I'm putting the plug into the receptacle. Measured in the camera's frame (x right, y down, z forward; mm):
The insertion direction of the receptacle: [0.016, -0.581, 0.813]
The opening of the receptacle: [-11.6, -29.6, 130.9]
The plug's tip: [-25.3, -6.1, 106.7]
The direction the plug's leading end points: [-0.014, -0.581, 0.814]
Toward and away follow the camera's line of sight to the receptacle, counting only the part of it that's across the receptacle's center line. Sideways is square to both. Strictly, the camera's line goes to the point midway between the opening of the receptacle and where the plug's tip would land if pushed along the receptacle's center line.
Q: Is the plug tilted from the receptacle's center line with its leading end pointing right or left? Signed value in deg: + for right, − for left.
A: -2
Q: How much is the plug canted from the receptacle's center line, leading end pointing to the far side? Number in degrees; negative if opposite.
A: +1
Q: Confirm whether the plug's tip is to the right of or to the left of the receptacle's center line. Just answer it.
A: Left
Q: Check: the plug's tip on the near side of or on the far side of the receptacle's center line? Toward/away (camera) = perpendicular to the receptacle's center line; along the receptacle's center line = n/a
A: Far side
